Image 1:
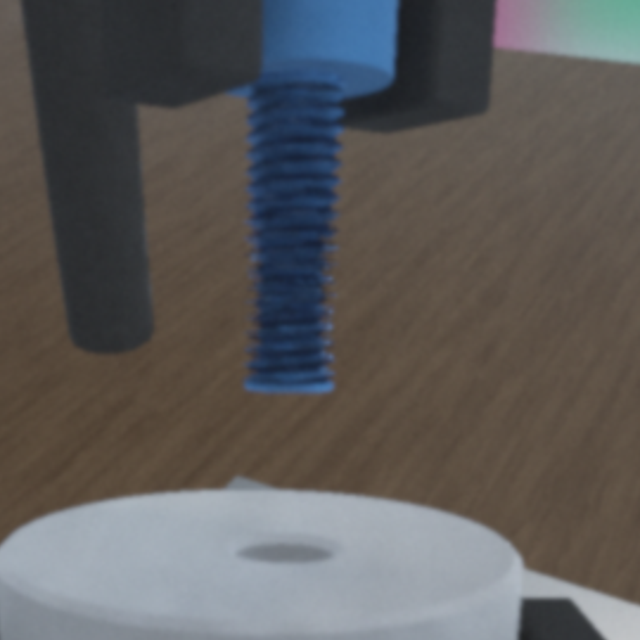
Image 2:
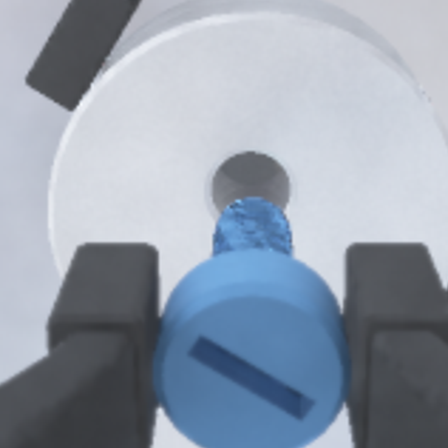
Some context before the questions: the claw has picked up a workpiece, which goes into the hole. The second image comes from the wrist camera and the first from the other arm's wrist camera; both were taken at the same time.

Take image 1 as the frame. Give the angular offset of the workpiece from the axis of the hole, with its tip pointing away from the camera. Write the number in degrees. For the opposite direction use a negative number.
0
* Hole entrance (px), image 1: (284, 547)
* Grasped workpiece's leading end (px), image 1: (288, 388)
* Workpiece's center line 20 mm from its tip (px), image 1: (293, 189)
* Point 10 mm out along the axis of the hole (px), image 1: (286, 459)
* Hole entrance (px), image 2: (250, 192)
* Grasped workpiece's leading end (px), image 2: (252, 233)
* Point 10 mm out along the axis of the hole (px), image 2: (250, 216)
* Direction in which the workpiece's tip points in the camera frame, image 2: [0.01, -0.35, 0.94]
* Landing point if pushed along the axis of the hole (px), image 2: (252, 189)
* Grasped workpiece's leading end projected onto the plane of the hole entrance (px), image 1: (285, 548)
